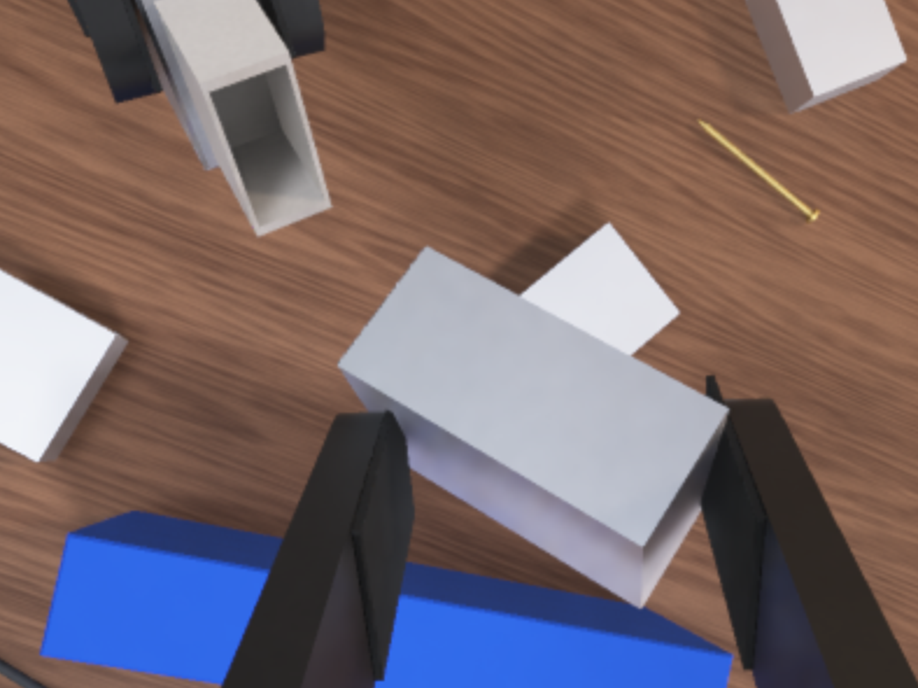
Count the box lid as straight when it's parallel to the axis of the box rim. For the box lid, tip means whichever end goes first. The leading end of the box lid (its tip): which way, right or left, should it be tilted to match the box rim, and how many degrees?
Right, 27°
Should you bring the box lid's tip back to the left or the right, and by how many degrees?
The right, 27°
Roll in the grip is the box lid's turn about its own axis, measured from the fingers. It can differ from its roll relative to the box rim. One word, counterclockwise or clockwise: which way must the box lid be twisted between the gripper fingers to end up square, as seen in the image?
clockwise
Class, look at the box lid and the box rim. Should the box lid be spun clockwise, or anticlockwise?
clockwise
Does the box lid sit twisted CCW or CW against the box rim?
It sits twisted 10° CCW.
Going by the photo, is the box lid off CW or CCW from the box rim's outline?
It's off 10° CCW.
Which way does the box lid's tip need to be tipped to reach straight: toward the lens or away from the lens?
Away from the lens, by 8°.
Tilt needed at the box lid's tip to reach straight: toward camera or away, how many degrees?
Away, 8°
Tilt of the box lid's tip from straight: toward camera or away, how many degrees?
Toward, 8°
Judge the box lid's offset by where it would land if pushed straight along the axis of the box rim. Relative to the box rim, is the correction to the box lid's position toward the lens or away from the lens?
Toward the lens
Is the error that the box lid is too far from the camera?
Yes
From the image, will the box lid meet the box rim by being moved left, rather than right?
Yes
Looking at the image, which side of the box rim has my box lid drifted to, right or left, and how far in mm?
Right, 1.3 mm
